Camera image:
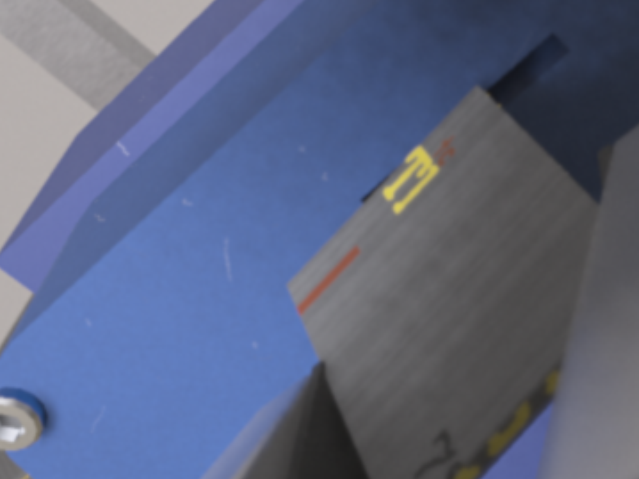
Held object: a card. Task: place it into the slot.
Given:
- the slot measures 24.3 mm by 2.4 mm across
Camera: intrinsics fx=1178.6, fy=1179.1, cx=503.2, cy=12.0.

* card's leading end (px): (389, 189)
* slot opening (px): (462, 127)
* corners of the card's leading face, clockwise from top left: (476, 83), (490, 97), (302, 295), (285, 283)
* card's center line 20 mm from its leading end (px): (469, 308)
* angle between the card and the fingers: 22°
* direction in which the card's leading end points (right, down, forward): [-0.38, -0.30, 0.87]
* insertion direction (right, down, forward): [-0.01, -0.39, 0.92]
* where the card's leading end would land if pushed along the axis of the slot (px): (392, 166)
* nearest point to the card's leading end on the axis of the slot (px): (461, 149)
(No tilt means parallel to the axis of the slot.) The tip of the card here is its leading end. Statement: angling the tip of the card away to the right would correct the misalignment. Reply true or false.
true
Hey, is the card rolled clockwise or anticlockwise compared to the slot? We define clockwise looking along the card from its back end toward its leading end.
clockwise
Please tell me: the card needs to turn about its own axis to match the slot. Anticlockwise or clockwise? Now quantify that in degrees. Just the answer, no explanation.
anticlockwise, 3°
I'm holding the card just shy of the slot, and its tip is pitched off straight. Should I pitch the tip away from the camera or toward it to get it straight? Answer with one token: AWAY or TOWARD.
TOWARD
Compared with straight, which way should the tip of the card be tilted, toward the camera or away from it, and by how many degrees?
Toward the camera, 6°
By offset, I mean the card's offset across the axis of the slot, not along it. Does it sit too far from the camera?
Yes.
